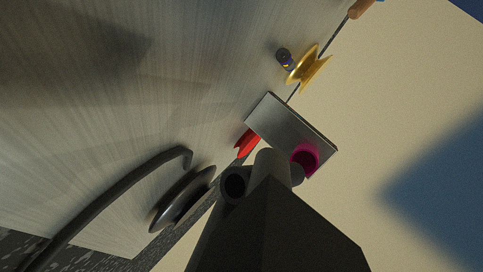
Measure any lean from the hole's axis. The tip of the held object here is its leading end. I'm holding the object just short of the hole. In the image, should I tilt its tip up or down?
Up
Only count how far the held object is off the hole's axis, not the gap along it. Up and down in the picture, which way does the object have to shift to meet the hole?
Down
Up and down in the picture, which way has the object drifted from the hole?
Up
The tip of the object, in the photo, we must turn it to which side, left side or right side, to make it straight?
left
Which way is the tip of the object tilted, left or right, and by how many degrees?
Right, 13.6 degrees
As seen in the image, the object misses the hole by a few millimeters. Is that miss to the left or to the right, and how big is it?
To the left, 4.1 mm
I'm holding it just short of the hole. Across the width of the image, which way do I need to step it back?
To the right.
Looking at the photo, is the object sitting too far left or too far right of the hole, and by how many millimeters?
Too far left, 4.1 mm
